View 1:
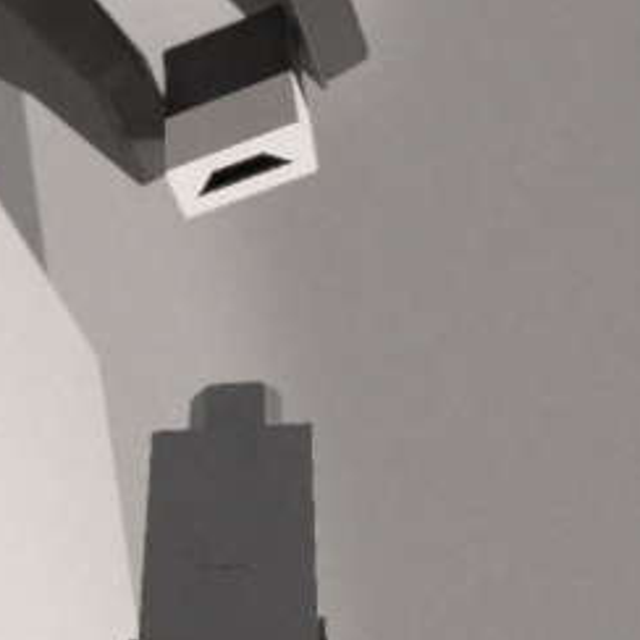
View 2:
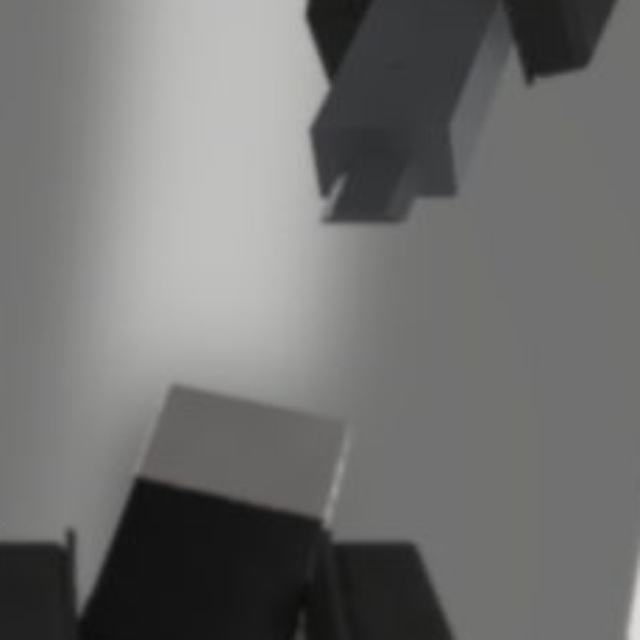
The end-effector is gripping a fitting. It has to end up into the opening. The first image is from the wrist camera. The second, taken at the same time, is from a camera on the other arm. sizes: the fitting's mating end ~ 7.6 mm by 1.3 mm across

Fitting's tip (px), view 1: (235, 387)
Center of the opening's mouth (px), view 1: (241, 171)
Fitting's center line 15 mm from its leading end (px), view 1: (233, 518)
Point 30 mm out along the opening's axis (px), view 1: (259, 369)
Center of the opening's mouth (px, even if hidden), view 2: (255, 429)
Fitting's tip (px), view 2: (359, 218)
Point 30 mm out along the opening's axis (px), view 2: (332, 190)
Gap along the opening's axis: 29 mm
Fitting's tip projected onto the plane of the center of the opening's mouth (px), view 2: (288, 453)
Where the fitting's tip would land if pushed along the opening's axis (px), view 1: (221, 194)
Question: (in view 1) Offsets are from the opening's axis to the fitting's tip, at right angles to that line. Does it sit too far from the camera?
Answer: Yes.
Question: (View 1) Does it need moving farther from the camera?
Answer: No.
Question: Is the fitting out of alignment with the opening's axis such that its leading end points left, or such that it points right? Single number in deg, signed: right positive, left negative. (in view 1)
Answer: +3.4
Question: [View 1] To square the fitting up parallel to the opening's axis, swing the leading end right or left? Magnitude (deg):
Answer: 3.4° left
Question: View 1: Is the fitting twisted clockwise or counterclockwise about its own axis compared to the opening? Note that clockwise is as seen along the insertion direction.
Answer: Clockwise
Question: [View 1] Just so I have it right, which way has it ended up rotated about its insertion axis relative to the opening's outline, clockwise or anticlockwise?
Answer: Clockwise
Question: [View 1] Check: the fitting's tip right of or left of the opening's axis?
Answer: Left
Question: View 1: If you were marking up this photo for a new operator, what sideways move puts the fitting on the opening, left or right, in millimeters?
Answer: Right, 2 mm
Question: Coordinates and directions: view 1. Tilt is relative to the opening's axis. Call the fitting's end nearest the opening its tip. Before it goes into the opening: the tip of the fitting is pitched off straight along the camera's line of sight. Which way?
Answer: Toward the lens
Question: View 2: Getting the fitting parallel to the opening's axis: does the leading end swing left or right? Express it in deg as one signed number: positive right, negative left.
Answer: +3.9
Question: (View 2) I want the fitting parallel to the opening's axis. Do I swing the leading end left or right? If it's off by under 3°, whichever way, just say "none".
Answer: Right
